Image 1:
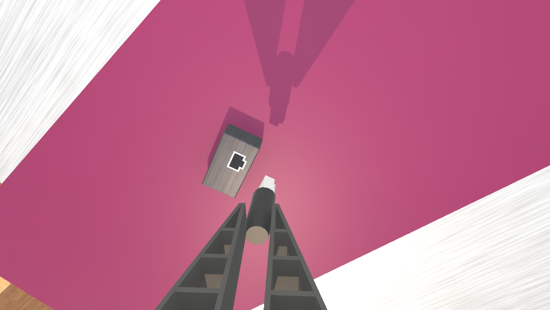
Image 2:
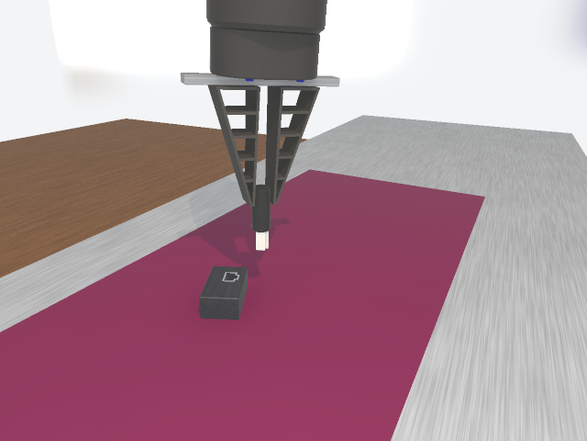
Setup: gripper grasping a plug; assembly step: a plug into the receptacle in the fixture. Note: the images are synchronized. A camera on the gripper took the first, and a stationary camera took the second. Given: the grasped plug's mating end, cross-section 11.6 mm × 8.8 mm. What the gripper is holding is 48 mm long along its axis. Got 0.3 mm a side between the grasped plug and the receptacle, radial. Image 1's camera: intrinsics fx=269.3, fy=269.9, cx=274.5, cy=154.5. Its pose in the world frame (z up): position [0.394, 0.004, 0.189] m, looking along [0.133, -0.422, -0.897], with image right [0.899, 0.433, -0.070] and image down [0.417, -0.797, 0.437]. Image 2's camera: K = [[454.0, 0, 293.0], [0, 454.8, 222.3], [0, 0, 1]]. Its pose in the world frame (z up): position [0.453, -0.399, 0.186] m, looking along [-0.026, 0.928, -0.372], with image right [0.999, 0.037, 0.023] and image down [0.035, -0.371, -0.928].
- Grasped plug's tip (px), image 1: x=266, y=183
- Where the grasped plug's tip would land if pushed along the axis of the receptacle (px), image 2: x=261, y=273
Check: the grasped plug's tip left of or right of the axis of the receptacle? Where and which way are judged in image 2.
Right
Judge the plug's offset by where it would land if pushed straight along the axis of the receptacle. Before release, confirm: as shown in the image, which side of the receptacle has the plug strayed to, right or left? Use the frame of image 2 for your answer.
Right
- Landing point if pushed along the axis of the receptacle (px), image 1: x=269, y=167
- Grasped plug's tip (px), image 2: x=261, y=247
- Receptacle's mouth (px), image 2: x=229, y=276
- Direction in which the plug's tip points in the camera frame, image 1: [0.07, -0.44, 0.90]
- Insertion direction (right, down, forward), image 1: [0.07, -0.44, 0.90]
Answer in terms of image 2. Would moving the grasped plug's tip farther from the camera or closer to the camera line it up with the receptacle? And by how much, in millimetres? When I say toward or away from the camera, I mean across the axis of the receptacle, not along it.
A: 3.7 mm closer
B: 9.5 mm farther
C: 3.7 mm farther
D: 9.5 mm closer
A
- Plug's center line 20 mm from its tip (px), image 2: x=261, y=222
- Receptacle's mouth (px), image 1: x=236, y=161
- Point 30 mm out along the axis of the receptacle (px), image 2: x=228, y=240
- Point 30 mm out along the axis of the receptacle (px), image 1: x=226, y=183
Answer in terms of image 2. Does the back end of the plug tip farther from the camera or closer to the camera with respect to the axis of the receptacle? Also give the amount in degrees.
0 degrees
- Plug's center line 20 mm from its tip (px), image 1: x=263, y=202
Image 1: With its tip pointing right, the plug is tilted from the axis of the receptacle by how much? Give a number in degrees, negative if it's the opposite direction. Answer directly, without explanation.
0
